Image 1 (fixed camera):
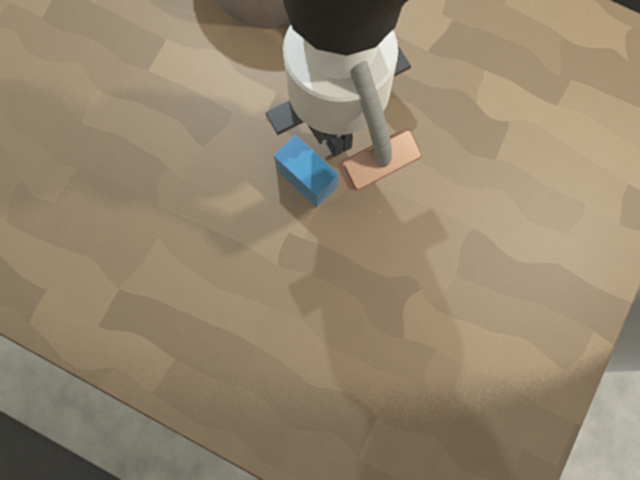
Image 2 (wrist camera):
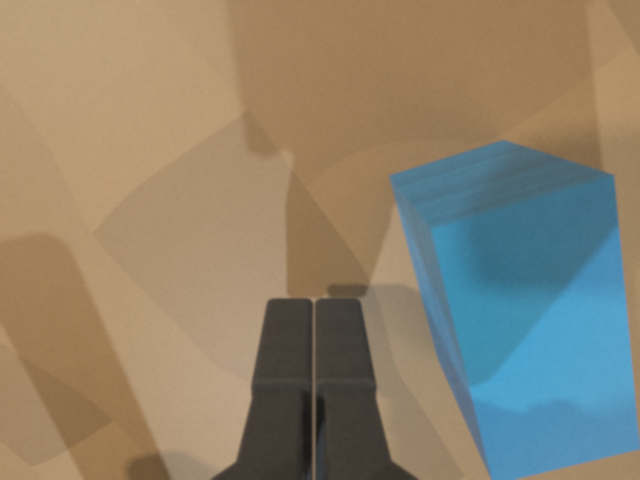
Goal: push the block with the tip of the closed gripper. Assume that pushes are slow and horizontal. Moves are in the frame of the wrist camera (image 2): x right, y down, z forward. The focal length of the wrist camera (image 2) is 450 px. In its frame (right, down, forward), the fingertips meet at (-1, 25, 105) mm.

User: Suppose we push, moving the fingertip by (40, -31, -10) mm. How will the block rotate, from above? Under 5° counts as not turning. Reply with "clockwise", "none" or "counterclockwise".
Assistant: clockwise

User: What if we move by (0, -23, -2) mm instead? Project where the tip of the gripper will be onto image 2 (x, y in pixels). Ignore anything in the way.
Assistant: (313, 247)

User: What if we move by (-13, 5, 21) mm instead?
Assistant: (268, 345)

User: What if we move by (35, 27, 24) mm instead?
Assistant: (438, 420)

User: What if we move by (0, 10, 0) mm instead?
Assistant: (313, 391)
